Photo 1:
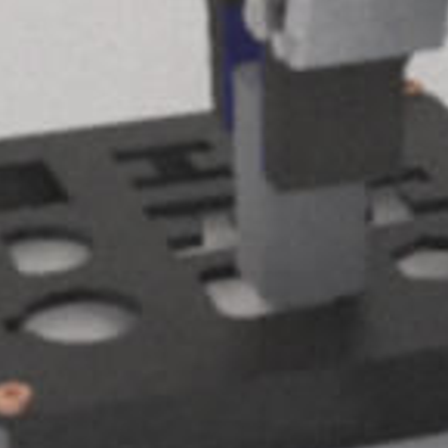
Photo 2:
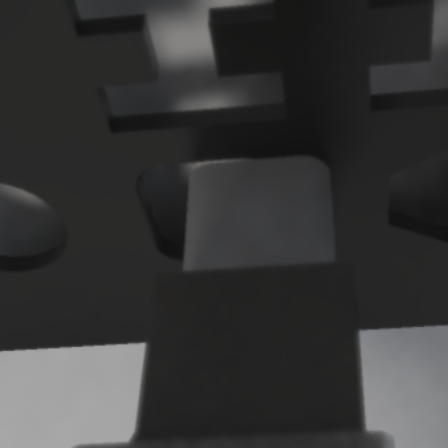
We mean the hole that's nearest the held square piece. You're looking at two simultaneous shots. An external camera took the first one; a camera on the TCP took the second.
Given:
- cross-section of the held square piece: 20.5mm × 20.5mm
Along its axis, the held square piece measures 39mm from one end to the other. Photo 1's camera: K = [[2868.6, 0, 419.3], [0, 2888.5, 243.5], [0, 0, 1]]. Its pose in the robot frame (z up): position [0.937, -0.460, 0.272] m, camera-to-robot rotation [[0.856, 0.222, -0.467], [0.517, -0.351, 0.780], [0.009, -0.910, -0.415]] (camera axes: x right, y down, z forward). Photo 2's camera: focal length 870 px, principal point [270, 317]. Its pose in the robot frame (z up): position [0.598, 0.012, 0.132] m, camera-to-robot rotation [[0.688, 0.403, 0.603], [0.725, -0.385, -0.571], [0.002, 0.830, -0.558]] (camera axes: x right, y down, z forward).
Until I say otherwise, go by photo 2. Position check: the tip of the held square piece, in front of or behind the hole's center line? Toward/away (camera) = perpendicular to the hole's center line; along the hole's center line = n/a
in front
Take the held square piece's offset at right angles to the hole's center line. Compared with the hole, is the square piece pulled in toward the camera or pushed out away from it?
Pulled in
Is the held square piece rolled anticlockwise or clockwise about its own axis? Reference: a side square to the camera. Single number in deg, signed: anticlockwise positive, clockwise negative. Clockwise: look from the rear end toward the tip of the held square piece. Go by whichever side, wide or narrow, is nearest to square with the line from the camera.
+6
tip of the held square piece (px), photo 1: [301, 275]
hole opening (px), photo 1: [266, 284]
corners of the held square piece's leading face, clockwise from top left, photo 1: [231, 261], [334, 245], [371, 290], [266, 307]
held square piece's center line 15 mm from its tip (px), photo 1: [300, 201]
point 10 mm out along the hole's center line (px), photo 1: [266, 235]
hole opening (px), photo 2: [218, 213]
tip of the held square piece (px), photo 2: [264, 206]
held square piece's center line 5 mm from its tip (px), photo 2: [264, 232]
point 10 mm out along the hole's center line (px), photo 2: [216, 266]
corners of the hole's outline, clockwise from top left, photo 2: [131, 169], [283, 157], [296, 253], [162, 262]
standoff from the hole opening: 0.2 mm
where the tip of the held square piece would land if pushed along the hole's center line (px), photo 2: [264, 205]
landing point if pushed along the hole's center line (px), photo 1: [301, 276]
